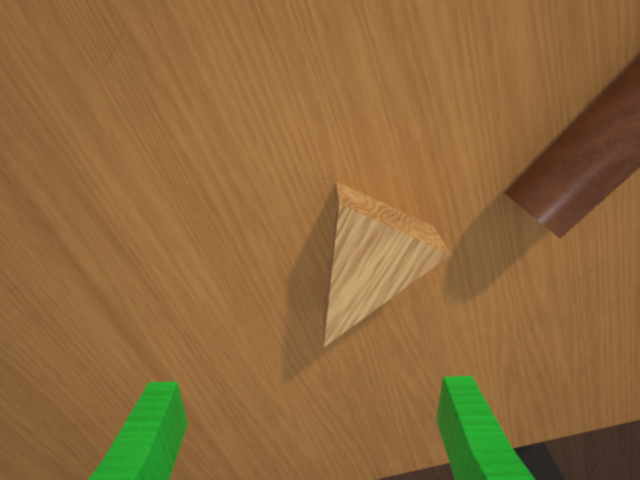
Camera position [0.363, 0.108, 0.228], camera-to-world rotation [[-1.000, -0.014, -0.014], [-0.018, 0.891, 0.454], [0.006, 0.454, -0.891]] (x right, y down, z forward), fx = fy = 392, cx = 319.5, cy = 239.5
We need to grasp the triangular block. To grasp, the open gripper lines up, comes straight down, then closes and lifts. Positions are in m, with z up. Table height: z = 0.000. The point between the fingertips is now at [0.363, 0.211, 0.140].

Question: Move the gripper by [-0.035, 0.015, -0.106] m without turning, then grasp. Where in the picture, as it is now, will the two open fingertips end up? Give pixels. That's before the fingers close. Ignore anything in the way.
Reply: [303, 271] and [444, 268]

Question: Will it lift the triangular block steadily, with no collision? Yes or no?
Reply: Yes
